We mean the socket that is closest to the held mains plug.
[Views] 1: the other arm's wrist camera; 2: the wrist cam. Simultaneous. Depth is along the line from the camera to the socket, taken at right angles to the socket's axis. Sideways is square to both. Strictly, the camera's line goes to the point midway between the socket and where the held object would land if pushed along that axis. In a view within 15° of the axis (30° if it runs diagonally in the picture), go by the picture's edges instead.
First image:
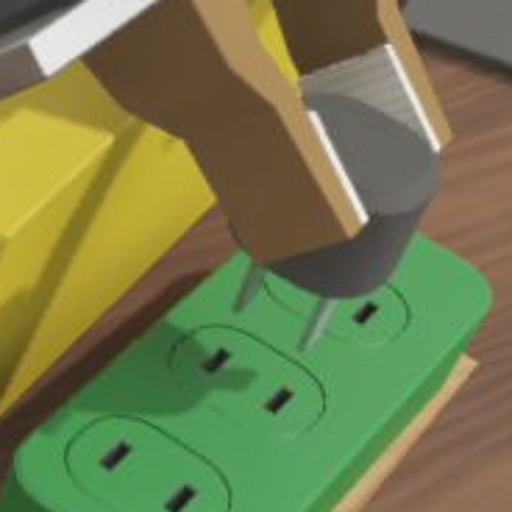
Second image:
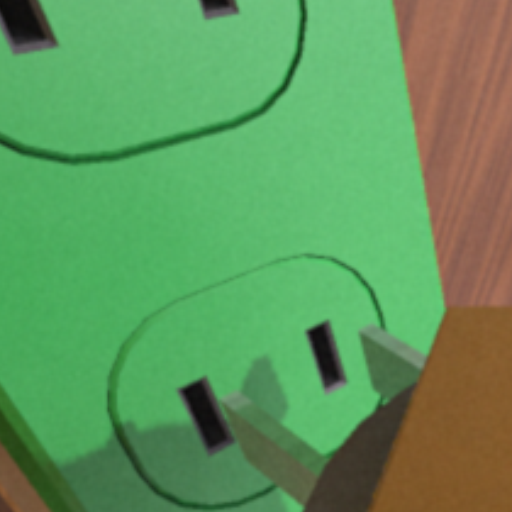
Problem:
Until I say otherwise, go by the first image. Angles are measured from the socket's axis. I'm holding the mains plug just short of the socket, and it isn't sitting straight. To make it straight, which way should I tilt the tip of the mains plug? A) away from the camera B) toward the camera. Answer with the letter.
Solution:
B
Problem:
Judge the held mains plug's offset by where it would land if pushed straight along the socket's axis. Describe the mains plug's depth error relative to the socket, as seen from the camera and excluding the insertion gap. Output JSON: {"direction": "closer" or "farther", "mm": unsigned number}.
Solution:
{"direction": "farther", "mm": 4.7}
